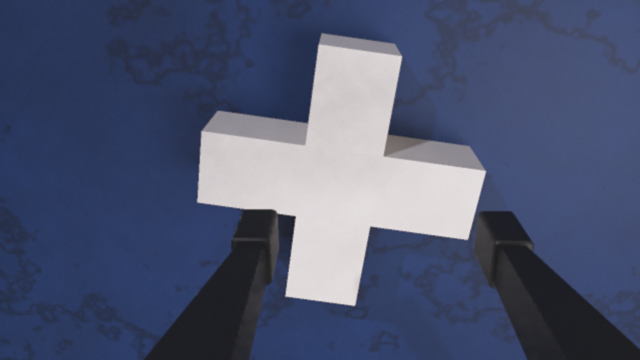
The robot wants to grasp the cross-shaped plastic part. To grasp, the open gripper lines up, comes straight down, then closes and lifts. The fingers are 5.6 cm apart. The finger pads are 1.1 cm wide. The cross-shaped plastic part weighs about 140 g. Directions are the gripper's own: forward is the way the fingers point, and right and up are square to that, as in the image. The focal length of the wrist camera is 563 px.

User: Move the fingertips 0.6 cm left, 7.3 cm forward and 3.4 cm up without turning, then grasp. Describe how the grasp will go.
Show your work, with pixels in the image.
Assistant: Open fingertips: (279, 65) and (425, 64)
Their height above the table: 1.0 cm
Way in: clear.
The fingers overlap it by 1.9 cm from their tips.
Width at the pads: 3.0 cm
Once gripped, the pads press on it about 5° from head-on.
Weight: about 140 g
Center of mass: (338, 173), 4.3 cm horizontally from the middle of where it's gripped
The pads can hold that.
Answer: It's held firmly, and lifts cleanly.

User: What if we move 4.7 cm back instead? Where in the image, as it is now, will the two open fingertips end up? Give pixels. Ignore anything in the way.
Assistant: (254, 334) and (526, 338)

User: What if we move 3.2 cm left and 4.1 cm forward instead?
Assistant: (200, 177) and (358, 178)

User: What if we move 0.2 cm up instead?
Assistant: (278, 224) and (475, 226)

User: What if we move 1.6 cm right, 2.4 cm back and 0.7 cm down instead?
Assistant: (334, 299) and (560, 302)

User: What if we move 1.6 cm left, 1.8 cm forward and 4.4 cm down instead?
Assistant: (242, 321) and (405, 324)

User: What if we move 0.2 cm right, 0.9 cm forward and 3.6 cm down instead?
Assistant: (290, 316) and (463, 318)

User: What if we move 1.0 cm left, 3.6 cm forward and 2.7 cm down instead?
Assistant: (264, 250) and (419, 252)

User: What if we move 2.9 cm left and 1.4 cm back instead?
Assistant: (166, 253) and (377, 255)
